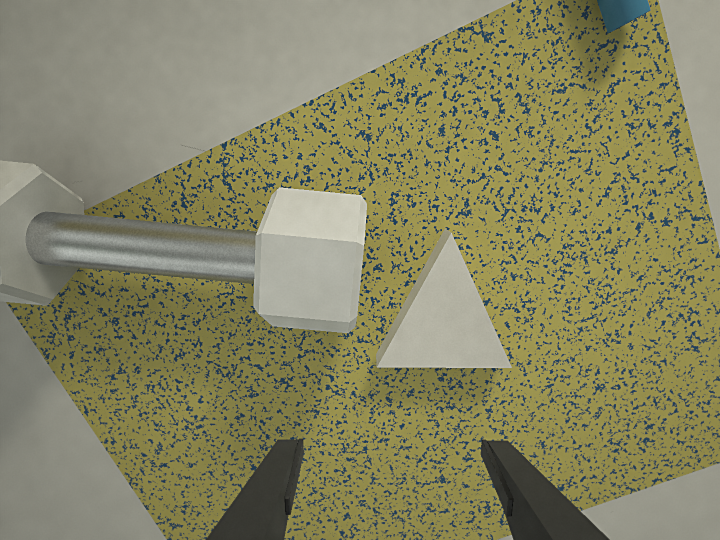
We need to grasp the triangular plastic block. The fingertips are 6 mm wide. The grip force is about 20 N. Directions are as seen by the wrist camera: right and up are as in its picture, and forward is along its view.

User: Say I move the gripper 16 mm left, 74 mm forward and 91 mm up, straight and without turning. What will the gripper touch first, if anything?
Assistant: The dumbbell

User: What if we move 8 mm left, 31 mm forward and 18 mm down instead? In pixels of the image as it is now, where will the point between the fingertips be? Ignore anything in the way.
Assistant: [367, 456]

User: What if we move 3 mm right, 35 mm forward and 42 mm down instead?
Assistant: [391, 508]

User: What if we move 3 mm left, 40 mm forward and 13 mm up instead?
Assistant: [378, 378]

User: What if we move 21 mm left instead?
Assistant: [332, 446]

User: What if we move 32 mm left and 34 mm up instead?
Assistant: [298, 348]

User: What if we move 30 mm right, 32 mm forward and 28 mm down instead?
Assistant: [456, 477]

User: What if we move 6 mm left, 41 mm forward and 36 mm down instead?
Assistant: [371, 485]

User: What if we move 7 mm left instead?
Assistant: [372, 446]
